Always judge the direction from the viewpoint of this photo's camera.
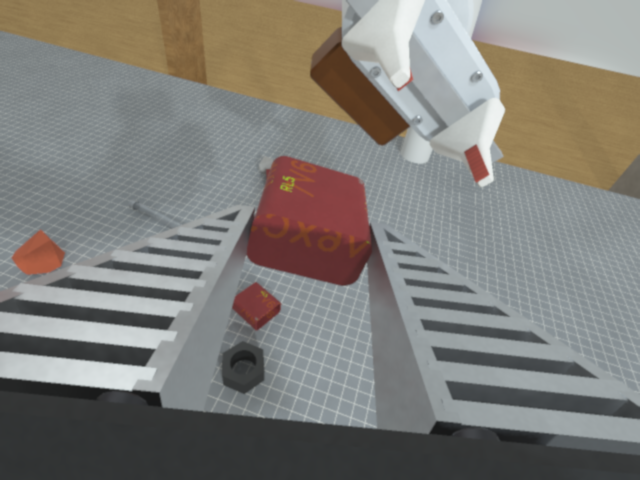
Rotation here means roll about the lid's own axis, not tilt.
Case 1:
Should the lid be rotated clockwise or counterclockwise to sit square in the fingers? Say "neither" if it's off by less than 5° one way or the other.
Counterclockwise

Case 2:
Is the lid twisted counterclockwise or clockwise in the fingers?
Clockwise
